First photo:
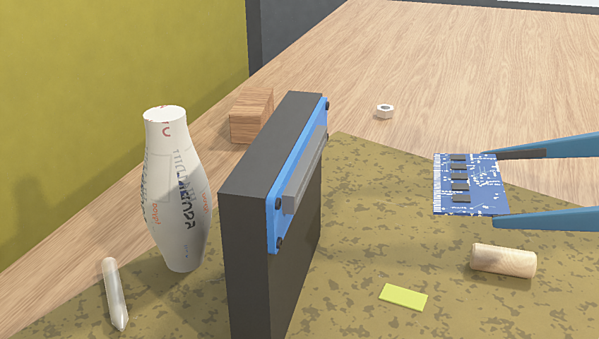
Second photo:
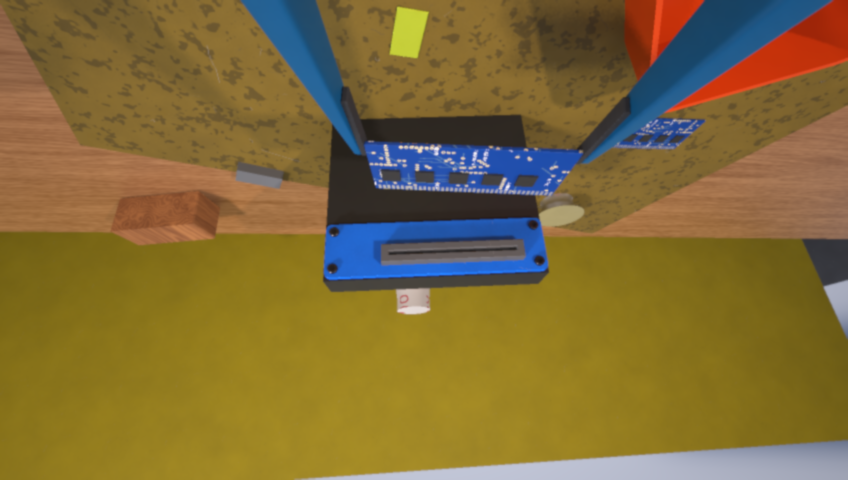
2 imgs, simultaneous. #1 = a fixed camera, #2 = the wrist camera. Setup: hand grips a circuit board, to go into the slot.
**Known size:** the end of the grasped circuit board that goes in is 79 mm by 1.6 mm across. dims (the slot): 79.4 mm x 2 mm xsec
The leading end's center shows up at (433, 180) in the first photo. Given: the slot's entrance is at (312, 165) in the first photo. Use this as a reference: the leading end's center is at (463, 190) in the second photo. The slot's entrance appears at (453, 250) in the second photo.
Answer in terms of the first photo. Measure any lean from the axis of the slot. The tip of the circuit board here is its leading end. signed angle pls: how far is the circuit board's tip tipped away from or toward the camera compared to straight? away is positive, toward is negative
+2°

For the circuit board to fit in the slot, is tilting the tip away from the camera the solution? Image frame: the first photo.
No

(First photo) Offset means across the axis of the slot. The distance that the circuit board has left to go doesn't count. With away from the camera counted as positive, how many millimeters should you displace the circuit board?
-1.4 mm

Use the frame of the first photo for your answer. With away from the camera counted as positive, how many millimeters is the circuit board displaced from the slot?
1.4 mm

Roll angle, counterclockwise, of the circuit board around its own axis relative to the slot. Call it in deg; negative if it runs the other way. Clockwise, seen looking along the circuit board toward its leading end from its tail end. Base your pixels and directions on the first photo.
-5

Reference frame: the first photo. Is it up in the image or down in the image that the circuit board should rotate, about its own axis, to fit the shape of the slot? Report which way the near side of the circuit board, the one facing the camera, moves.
Down
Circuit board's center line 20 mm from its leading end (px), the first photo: (469, 181)
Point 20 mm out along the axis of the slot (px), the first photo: (346, 169)
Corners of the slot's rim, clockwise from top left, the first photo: (325, 136), (325, 139), (297, 201), (297, 198)
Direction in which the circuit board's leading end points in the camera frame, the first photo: [-0.97, -0.02, 0.24]
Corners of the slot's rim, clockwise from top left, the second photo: (390, 250), (514, 246), (514, 249), (391, 253)
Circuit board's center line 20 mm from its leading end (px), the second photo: (468, 169)
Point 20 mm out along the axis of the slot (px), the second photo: (455, 237)
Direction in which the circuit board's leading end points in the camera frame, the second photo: [0.00, 0.30, 0.95]
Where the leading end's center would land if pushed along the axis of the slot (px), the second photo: (451, 248)
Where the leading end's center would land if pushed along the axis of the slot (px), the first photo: (313, 166)

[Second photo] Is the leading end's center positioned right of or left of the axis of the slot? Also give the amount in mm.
1.2 mm left

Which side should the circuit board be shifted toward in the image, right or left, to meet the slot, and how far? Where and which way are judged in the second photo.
Right, 1.2 mm
